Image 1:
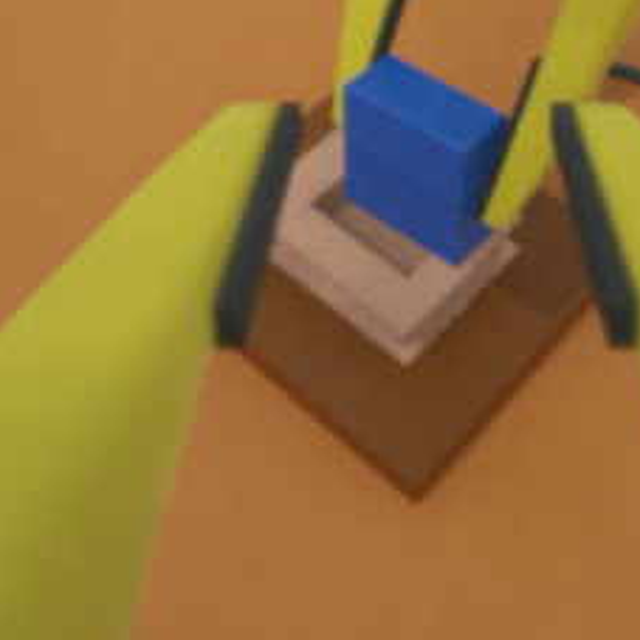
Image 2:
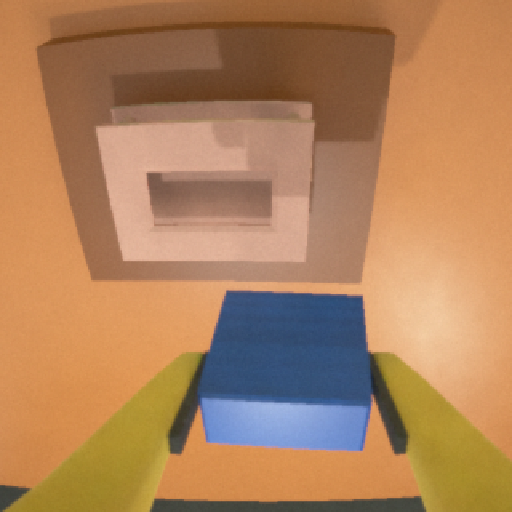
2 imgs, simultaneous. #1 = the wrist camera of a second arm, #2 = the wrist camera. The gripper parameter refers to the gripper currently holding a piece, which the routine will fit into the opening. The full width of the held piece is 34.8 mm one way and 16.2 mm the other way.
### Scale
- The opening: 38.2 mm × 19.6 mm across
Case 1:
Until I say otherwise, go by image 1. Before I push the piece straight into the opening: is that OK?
Not yet. Tilt the piece's rear end 7° toward the camera, pivoting on its leading end. Move the piece 10.2 mm left and 27.5 mm away from the camera. Then guide it straight in.
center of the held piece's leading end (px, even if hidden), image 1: [420, 216]
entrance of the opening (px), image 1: [381, 215]
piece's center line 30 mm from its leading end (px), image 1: [423, 124]
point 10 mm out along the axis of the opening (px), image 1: [380, 194]
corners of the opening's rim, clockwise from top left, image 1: [308, 201], [355, 161], [454, 230], [408, 275]
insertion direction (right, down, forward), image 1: [0.00, 0.69, 0.72]
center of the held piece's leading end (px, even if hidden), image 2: [294, 315]
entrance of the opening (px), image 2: [209, 200]
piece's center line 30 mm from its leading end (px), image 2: [286, 399]
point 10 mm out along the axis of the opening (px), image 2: [204, 217]
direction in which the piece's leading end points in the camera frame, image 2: [0.07, -0.64, 0.77]
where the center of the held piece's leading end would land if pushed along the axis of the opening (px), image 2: [293, 236]
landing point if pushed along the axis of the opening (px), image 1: [420, 297]
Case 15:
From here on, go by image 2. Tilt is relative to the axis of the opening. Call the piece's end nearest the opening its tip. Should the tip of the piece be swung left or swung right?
It should be swung left.
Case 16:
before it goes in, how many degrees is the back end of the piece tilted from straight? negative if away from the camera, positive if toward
+6°
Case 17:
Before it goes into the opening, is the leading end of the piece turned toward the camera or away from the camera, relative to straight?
away
